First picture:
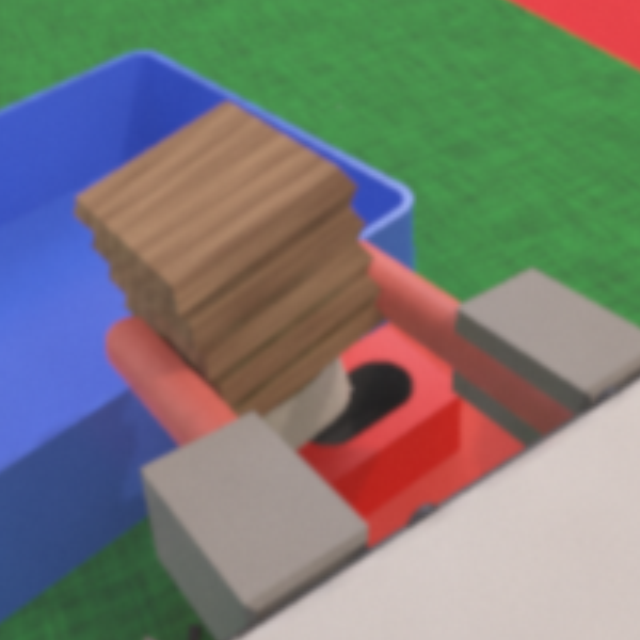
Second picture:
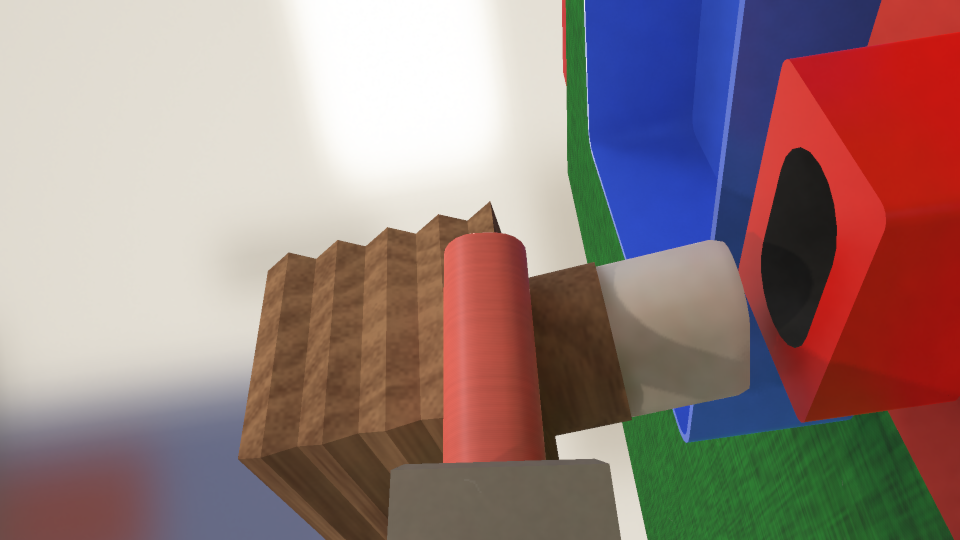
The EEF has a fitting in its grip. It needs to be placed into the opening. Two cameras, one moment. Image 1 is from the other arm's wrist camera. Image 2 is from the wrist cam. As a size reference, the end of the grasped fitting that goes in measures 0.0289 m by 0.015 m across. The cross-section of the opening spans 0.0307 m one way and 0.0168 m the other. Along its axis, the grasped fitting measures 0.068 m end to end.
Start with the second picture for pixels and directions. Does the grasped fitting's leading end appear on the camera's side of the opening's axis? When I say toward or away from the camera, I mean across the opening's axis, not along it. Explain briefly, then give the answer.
The second picture: tip at (734,318), opening at (793,253)
The first picture: tip at (293,416), opening at (355,401)
Let g be the gap along the axis, d the offset away from the second picture's camera, and s the offset downward in the second picture
s ≈ 7.7 mm
In the second picture it looks 9.4 mm out along the axis: 0.93 g + 0.36 d - 0.01 s = 9.4
In the first picture it looks -13.8 mm across the axis (right is positive): -1.0 d - 0.03 s = -13.8
Solving: g = 4.9 mm, d = 13.6 mm
=> No
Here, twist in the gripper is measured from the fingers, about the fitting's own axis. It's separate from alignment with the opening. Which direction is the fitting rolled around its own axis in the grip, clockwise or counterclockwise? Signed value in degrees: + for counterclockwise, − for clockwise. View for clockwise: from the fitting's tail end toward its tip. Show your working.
Across its tip, its midline runs from (720,282) to (750,357)
Square in the fingers, that would run from (720,281) to (750,358)
So it's rolled about 2° counterclockwise
=> +2
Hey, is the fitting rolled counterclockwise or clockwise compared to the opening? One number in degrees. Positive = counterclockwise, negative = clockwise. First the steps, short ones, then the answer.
Across its tip, its midline runs from (720,282) to (750,357)
Matched to the opening, that would run from (720,281) to (750,358)
So it's rolled about 2° counterclockwise
=> +2
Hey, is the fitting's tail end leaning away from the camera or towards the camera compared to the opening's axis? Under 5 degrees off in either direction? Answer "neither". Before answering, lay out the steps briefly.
If it were straight, the fitting would be seen about 74° from end-on
It's seen about 81° from end-on
Its tail end leans 81 - 74 = 7° away from the camera, so its tip points towards the camera
=> Away
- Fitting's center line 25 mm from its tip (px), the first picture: (266,345)
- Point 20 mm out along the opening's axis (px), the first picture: (349,340)
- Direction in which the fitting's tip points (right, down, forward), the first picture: [0.23, 0.70, 0.68]
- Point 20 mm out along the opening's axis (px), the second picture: (640,276)
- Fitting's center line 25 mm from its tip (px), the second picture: (569,354)
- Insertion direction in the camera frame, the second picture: [0.99, -0.15, -0.04]
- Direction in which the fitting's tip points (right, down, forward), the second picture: [0.96, -0.23, -0.14]
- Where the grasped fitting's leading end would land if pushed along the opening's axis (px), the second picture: (768,313)
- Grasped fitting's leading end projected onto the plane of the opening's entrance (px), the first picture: (296,431)
